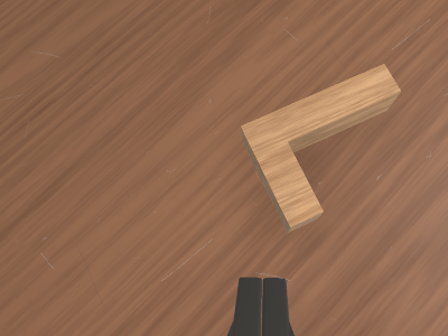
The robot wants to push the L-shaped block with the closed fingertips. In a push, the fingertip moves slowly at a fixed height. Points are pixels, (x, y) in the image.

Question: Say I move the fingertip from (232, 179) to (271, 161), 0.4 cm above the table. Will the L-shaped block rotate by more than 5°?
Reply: No.
